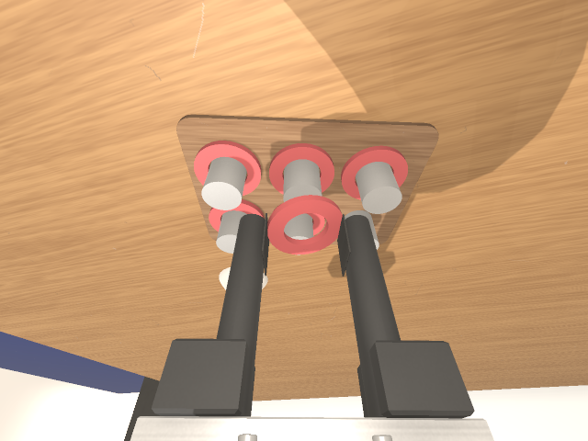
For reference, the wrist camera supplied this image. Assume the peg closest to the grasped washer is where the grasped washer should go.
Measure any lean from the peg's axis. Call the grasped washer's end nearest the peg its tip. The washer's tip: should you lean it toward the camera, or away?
toward
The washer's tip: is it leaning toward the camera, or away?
away
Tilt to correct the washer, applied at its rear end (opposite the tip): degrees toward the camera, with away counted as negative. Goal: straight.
-4°
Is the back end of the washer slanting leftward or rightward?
It slants rightward.
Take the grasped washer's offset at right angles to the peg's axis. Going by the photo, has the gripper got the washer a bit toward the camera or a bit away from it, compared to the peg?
A bit away from the camera, 3.6 mm.
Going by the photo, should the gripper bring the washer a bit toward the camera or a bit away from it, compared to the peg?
A bit toward the camera, 3.6 mm.
